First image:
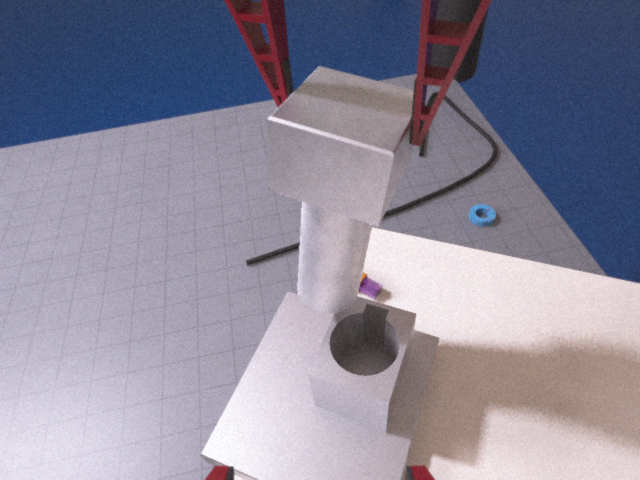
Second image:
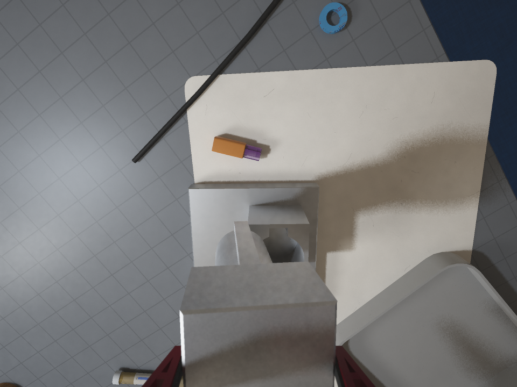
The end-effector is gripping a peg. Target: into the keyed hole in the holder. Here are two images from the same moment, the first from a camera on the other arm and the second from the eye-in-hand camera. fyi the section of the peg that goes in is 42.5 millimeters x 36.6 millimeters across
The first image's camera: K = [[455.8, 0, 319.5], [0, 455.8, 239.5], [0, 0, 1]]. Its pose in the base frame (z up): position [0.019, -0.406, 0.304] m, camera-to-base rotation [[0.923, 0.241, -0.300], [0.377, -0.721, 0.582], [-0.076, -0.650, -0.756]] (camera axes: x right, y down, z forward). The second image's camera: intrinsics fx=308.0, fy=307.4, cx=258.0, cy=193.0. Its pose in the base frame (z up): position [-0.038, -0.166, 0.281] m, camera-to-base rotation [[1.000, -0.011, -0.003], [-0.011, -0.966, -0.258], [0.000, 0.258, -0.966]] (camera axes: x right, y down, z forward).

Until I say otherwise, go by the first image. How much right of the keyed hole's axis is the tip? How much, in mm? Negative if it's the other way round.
-19.9
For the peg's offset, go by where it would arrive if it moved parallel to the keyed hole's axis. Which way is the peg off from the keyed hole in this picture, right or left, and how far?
Left, 19.9 mm
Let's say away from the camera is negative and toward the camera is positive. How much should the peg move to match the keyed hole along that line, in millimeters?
+25.6 mm
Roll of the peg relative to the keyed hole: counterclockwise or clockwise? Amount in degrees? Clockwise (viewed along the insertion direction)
1° clockwise
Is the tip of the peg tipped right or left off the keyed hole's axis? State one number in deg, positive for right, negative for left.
-8
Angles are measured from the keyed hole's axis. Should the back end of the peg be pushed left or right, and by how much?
Left, 8°
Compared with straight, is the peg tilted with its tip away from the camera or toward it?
It's tilted with its tip toward the camera.
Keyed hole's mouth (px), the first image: (364, 342)
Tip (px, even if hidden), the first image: (327, 289)
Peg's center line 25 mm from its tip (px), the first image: (331, 261)
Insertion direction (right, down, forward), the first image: [0.08, 0.65, 0.76]
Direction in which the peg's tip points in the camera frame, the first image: [-0.07, 0.69, 0.72]
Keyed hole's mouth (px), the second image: (278, 259)
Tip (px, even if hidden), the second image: (241, 253)
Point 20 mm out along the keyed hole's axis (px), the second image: (280, 271)
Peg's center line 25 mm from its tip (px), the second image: (243, 266)
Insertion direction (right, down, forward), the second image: [0.00, -0.26, 0.97]
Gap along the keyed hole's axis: 20.9 mm
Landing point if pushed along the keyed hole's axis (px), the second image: (242, 241)
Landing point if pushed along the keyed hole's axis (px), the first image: (329, 307)
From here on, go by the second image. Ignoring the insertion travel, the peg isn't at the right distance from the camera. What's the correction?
Move it farther from the camera.
